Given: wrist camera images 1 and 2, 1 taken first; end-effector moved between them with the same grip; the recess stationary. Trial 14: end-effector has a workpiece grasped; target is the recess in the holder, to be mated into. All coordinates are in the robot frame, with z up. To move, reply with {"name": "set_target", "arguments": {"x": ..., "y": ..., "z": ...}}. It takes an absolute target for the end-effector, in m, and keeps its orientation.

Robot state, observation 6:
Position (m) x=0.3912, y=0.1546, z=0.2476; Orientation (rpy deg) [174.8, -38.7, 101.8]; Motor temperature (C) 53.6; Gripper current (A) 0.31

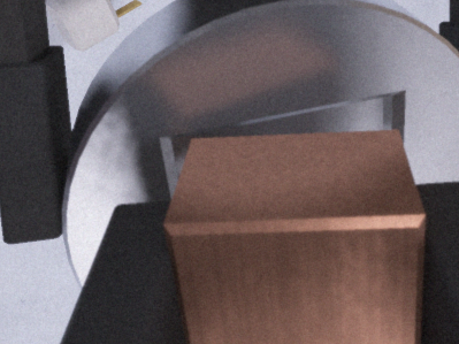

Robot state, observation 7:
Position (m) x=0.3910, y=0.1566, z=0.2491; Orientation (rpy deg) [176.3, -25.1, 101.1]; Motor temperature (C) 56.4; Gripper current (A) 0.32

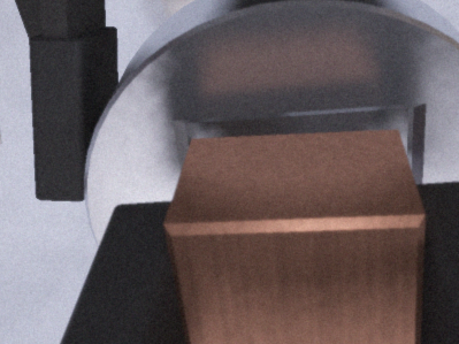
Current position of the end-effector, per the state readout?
x=0.3910, y=0.1566, z=0.2491
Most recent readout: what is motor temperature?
56.4 C
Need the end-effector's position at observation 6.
x=0.3912, y=0.1546, z=0.2476
